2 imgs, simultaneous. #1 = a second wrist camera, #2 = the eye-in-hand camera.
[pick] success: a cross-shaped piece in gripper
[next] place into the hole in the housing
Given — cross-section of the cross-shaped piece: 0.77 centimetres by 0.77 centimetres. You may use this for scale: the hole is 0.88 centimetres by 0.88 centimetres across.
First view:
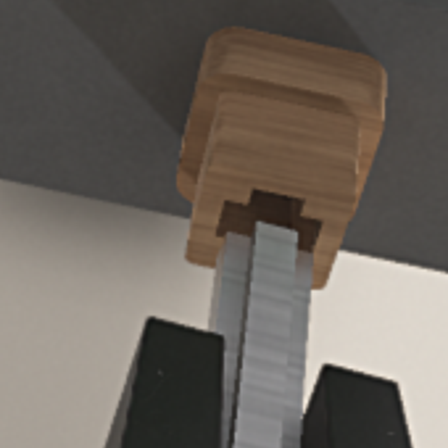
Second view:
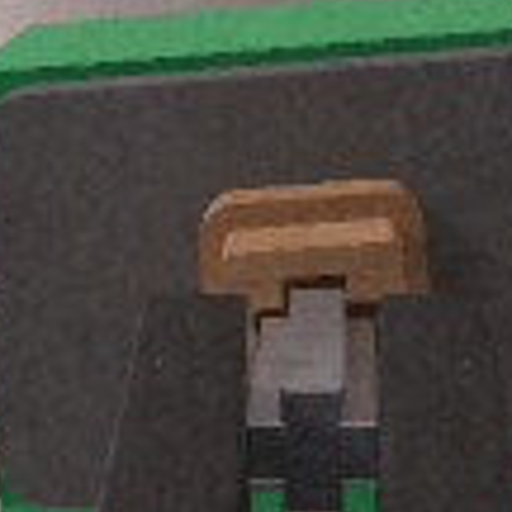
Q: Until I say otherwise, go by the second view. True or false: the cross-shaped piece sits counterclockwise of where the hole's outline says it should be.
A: False.
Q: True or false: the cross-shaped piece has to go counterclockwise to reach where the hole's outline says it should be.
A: True.
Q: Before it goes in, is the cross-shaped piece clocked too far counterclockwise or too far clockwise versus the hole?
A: clockwise
